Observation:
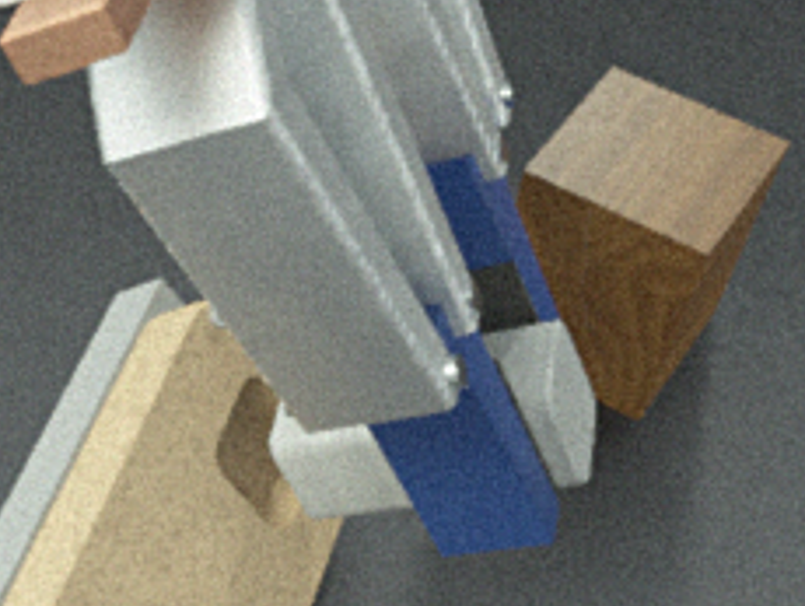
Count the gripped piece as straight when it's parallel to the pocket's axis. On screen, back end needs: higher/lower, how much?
Higher, 3°
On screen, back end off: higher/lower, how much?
Lower, 3°
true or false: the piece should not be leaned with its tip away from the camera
false
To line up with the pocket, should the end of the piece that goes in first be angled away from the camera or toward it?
away
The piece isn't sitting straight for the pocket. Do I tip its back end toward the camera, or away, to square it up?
Toward
